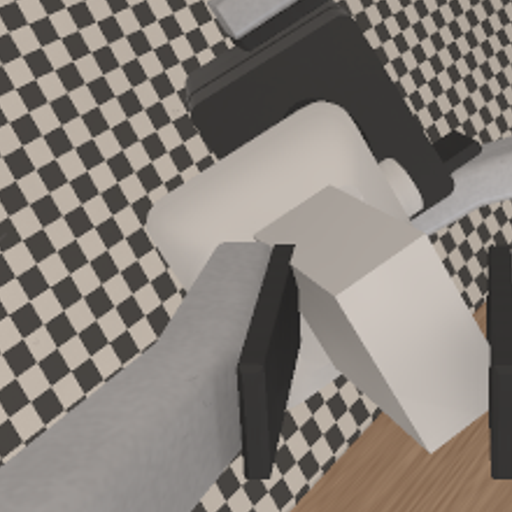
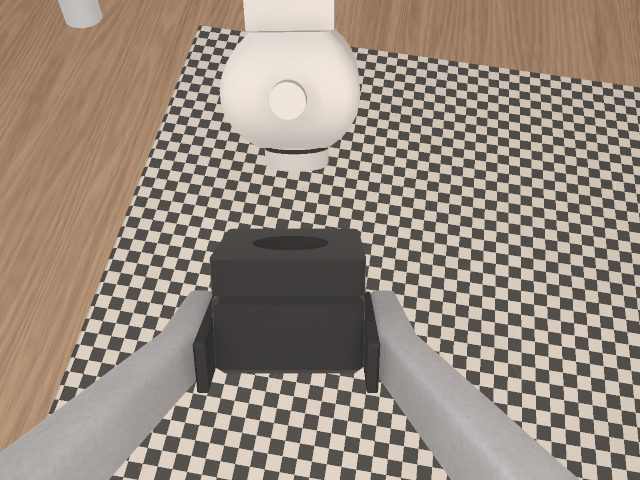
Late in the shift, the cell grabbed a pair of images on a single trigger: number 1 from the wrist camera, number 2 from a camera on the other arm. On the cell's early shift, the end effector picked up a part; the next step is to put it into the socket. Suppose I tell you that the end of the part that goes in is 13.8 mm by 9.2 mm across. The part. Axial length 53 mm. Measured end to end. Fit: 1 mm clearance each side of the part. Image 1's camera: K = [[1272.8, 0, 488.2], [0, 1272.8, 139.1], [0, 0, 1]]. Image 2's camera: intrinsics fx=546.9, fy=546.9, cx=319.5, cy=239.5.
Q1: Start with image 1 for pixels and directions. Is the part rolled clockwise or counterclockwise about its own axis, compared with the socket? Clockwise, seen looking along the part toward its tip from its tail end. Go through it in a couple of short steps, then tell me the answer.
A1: Across its tip, its midline runs from [228, 245] to [288, 205]
Matched to the socket, that would run from [228, 246] to [287, 203]
So it's rolled about 3° clockwise
=> Clockwise
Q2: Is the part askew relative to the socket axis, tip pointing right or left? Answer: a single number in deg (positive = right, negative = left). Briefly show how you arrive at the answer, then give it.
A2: Tip at [258, 225]
50 mm back along its center line: [413, 335]
If it were straight, that would be at [309, 398]
The difference has a component of 120.9 px right
At about 11.95 px/mm, that's 120.9 / 11.95 = 10.1 mm
Its tail end leans asin(10.1 / 50) = 12° that way, so its tip points left
=> -12
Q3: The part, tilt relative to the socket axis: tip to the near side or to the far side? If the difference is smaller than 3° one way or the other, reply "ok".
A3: ok
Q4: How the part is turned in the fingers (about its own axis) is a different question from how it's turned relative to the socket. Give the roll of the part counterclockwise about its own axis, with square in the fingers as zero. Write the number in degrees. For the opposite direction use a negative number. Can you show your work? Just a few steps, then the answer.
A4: Across its tip, its midline runs from [228, 245] to [288, 205]
Square in the fingers, that would run from [222, 227] to [293, 222]
So it's rolled about 30° counterclockwise
=> 30
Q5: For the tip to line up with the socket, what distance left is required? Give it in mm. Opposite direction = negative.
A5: -11.5
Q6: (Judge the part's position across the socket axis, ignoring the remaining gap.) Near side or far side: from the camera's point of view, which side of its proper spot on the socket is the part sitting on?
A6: Far side
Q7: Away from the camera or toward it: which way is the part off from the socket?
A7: away
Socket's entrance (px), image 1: [327, 151]
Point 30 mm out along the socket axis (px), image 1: [364, 216]
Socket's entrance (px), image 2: [290, 242]
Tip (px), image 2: [297, 164]
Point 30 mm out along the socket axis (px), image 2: [288, 91]
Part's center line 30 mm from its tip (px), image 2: [291, 17]
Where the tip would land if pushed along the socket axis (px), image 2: [297, 229]
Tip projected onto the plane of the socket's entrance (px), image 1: [249, 192]
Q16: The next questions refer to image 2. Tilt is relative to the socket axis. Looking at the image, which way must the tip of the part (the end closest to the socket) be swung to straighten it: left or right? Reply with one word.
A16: left
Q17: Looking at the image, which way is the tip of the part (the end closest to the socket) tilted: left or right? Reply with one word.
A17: right
